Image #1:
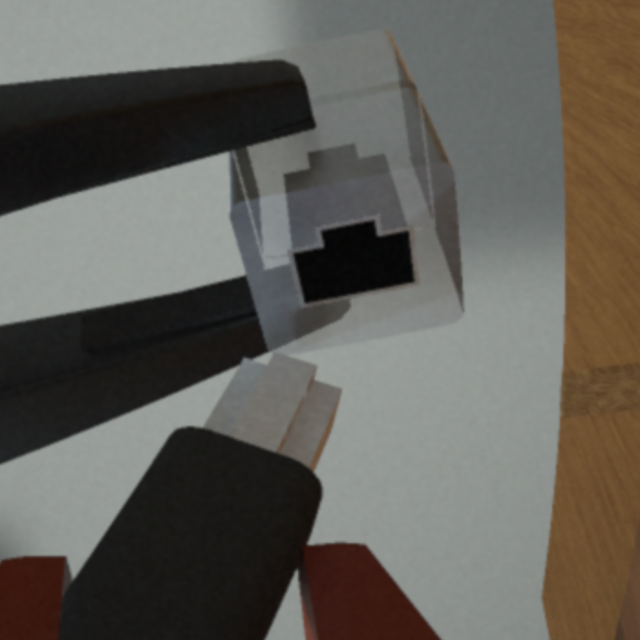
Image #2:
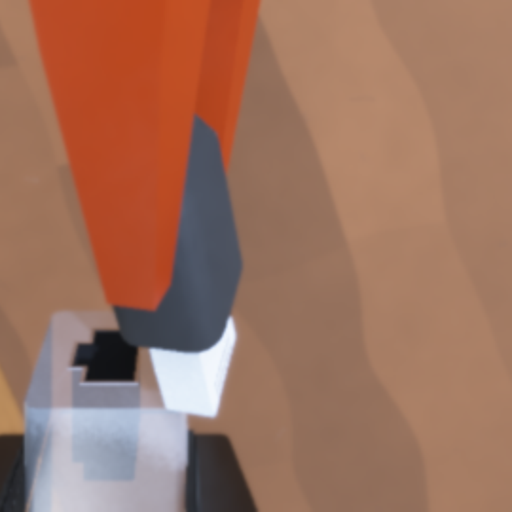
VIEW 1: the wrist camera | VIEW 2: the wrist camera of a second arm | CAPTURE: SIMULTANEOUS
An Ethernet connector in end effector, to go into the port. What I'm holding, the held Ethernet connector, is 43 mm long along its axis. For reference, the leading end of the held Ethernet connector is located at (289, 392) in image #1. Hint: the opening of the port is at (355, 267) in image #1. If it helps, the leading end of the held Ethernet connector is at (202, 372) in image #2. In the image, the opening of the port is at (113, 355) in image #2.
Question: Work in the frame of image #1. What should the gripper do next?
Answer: Swing the Ethernet connector's rear end 20.3° right and 9.7° away from the camera, pivoting on its tip. Roll it 17.5° counterclockwise, as seen from its rear end. Shift the Ethernet connector 8.9 mm right and 13.7 mm towards the camera. Then push it straight in.
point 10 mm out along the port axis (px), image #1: (368, 334)
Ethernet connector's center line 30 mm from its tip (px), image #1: (180, 599)
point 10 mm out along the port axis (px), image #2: (114, 291)
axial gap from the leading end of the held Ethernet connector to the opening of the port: 4.0 mm
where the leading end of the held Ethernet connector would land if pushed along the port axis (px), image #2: (201, 399)
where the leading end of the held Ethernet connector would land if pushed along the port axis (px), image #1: (287, 367)
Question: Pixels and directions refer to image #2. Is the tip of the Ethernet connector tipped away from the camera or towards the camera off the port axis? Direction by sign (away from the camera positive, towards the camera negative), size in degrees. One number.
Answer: 19.5
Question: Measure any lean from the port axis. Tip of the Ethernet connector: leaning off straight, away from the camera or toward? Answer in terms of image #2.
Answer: Away
